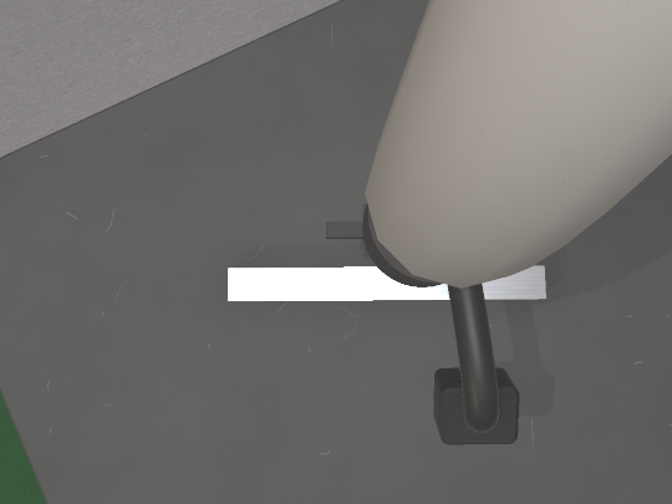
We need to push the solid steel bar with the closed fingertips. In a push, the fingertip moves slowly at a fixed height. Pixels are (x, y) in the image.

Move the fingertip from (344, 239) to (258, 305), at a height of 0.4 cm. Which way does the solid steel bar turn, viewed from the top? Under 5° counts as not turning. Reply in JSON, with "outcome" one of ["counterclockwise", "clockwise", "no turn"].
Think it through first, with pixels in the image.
In the image, it goes mostly left.
The center of mass is at (385, 283).
The push's line passes above the center of mass.
Pushing left, above the center of mass, turns it counterclockwise.
Answer: {"outcome": "counterclockwise"}
